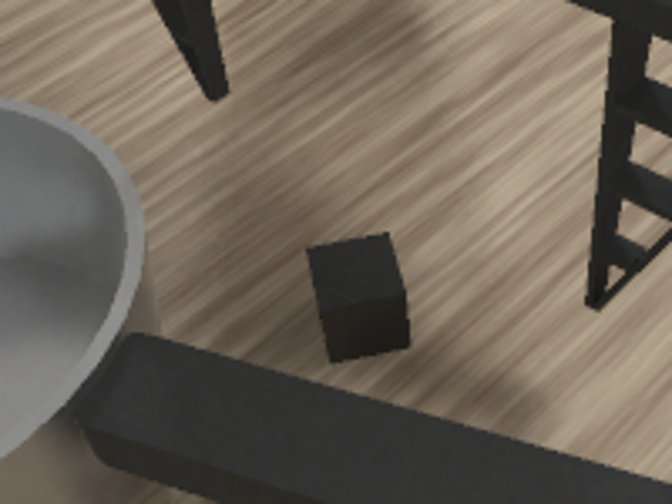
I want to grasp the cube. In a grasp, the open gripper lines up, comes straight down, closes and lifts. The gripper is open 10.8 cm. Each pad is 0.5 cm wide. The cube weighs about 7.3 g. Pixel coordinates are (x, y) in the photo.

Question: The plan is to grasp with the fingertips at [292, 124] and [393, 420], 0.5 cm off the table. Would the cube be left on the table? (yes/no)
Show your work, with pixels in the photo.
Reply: Way in: clear.
The fingers overlap it by 1.5 cm from their tips.
Width at the pads: 1.9 cm
Once gripped, the pads press on it head-on.
Weight: about 7.3 g
Center of mass: [359, 298], 0.1 cm horizontally from the middle of where it's gripped
The pads can hold that.
Answer: no
